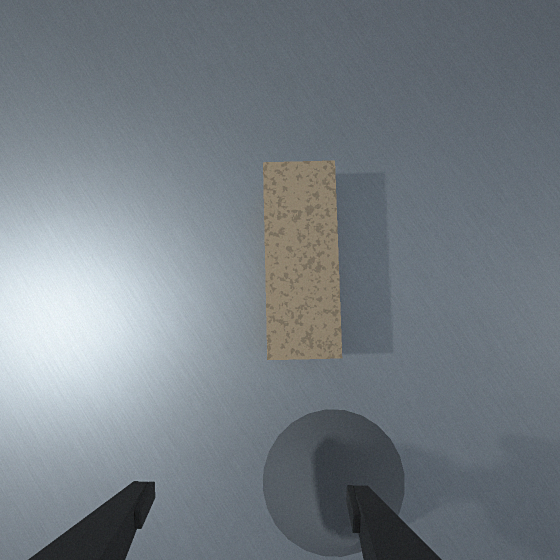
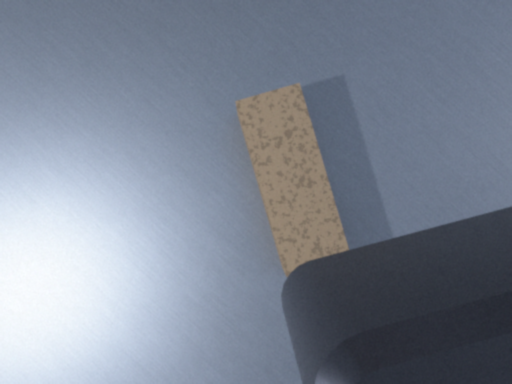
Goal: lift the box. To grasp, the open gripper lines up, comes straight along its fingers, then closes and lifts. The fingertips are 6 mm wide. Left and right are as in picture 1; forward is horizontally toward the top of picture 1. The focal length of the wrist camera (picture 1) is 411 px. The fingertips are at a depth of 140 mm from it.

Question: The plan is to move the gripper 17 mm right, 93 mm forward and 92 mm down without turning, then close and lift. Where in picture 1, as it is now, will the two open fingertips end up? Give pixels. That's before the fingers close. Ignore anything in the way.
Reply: (237, 257) and (349, 258)

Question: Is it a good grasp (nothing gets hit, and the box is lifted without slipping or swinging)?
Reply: Yes
